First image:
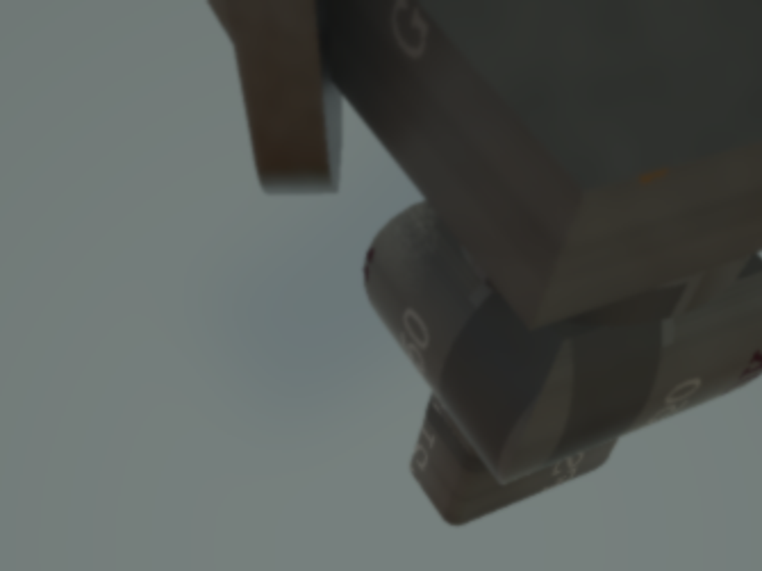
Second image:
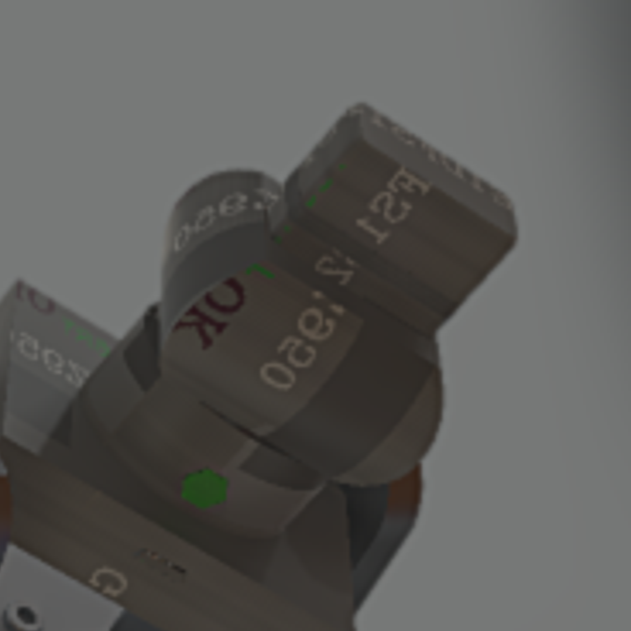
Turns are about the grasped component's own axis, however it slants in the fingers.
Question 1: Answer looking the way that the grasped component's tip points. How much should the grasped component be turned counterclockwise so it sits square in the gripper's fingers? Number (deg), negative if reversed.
-32.0

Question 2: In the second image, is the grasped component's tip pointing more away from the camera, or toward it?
toward

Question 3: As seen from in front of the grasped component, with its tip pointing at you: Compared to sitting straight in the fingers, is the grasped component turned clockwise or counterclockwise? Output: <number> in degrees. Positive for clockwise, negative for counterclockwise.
32.0

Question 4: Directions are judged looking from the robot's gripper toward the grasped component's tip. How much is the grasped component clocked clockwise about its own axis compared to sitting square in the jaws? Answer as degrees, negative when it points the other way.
-32.0
